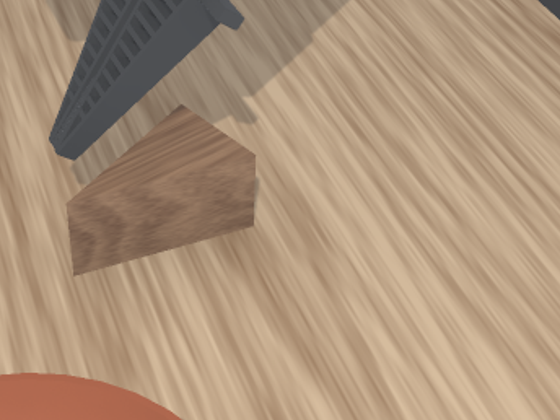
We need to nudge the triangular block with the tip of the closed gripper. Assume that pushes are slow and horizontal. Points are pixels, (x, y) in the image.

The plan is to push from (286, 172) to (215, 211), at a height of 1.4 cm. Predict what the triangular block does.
It slides, and turns clockwise by about 25° (seen from above).
